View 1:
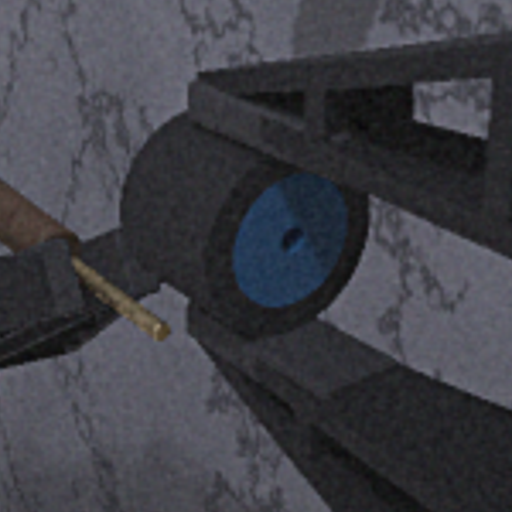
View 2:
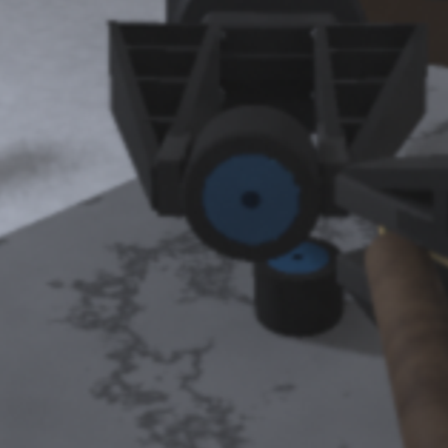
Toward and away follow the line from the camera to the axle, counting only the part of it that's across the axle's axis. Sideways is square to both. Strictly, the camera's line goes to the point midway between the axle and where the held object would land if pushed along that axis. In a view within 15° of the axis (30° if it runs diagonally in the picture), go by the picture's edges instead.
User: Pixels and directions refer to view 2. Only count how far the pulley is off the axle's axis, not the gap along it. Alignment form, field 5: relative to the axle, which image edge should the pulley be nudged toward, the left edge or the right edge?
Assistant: Right edge
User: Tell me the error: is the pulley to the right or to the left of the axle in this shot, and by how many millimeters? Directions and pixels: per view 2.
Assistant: To the left, 24.2 millimeters
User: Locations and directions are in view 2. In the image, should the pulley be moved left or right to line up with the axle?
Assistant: Right
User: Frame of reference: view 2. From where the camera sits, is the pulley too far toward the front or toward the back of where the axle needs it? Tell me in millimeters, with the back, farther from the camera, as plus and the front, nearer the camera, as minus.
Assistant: +2.5 mm
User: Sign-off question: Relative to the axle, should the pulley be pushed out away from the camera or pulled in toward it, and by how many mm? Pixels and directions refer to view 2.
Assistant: In toward the camera, 2.5 mm
